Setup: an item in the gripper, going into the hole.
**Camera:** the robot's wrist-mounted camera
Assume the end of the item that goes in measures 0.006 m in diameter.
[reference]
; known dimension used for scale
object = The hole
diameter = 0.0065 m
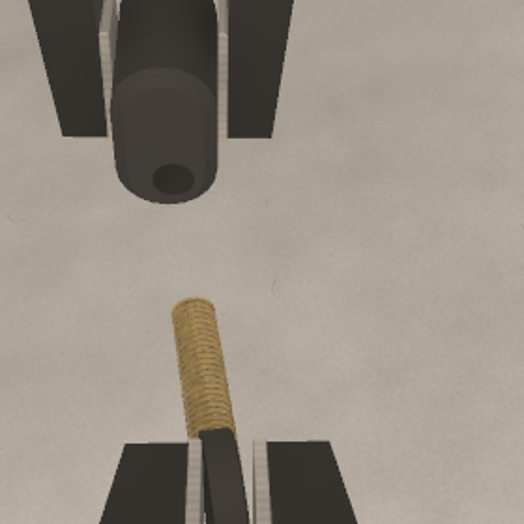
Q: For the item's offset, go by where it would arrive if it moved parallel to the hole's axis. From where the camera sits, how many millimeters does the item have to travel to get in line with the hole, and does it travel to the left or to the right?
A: 3.3 mm, to the left

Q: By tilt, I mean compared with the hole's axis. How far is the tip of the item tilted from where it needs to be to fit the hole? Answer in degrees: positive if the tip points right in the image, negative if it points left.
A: -7°

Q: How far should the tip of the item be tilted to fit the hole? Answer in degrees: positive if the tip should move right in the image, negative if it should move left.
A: +7°

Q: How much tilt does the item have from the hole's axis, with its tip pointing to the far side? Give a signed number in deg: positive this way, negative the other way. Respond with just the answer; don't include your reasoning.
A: 2

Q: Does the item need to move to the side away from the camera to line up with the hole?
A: Yes
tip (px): x=193, y=310
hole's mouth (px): x=173, y=179
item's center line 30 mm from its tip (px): x=222, y=504
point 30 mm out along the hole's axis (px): x=168, y=330
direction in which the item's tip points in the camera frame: [-0.15, -0.76, 0.63]
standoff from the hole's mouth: 30.2 mm
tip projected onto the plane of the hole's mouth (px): x=195, y=157
